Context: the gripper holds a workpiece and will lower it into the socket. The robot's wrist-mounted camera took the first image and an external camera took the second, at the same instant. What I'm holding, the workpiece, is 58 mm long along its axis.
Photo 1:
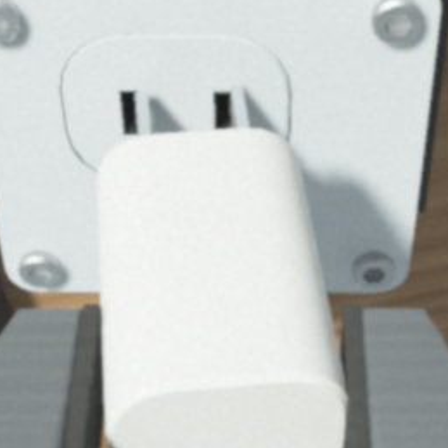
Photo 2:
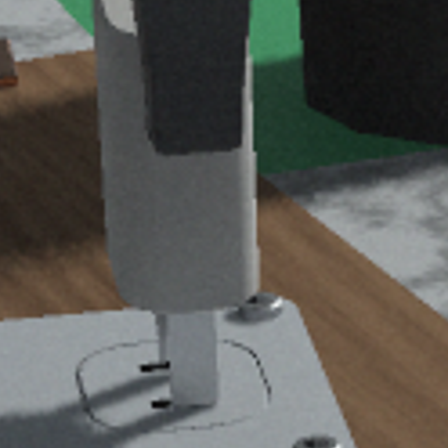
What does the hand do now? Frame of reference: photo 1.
Swing the workpiece's tail end 6.4 degrees left, pivoting on its tip. Shift the workpiece 1.6 mm left and 2.1 mm farther from the camera. Then push it straight in.
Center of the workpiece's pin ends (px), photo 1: (189, 106)
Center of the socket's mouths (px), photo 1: (177, 113)
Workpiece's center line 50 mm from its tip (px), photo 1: (223, 381)
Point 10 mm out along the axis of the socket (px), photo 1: (173, 159)
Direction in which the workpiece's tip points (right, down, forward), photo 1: [-0.11, -0.74, 0.67]
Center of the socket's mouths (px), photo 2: (172, 383)
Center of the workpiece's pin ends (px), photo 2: (188, 381)
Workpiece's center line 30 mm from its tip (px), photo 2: (178, 188)
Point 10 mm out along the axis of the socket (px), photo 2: (168, 317)
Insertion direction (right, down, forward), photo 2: [-0.04, 0.89, 0.46]
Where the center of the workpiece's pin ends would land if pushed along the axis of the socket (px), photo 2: (188, 387)
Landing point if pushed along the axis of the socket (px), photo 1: (189, 101)
